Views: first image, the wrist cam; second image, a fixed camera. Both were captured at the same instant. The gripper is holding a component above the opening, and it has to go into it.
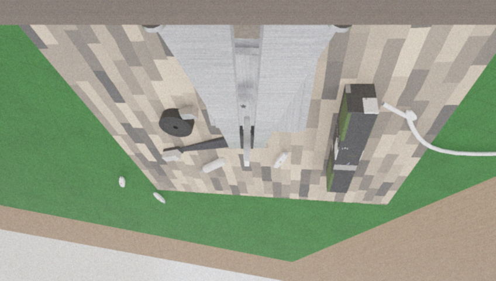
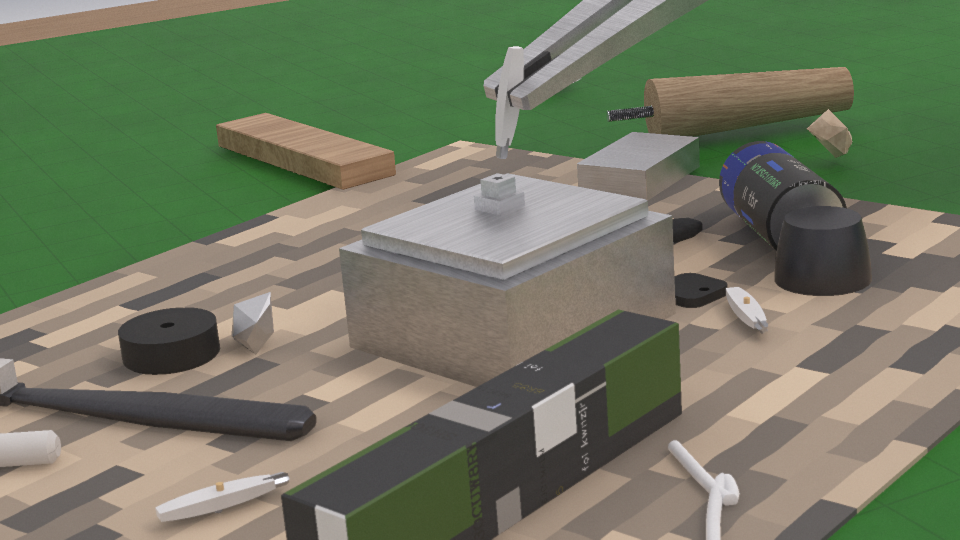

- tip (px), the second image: x=501, y=158

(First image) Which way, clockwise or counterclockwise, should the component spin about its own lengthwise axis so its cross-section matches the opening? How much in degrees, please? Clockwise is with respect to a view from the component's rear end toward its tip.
Can't tell exactly from this view: probably between 1° clockwise and 31° counterclockwise. I'd look again from closer, or from another side.

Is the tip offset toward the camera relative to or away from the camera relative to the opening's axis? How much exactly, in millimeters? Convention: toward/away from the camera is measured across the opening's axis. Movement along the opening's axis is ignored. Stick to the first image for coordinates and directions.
away, 0.3 mm

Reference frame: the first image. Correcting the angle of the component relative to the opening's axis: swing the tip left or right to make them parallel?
right

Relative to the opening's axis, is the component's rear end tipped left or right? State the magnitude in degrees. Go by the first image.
right, 6°
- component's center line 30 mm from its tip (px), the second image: x=512, y=74
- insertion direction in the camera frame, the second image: [0.07, 0.94, 0.34]
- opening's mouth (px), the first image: x=243, y=106
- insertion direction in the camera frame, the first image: [0.12, -0.83, 0.55]
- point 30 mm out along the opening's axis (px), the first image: x=237, y=143
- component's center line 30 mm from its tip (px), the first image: x=246, y=151
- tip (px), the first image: x=246, y=116

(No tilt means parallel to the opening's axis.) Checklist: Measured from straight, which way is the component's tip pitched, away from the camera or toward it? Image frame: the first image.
The tip is pitched 10° away from the camera.
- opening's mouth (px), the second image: x=497, y=178
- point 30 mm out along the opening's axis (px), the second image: x=491, y=95
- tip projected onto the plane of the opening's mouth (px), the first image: x=248, y=107
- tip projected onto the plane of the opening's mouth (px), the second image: x=503, y=180

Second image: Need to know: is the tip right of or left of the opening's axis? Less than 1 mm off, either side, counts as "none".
right

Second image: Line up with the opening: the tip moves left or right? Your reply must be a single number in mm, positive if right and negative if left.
-1.8
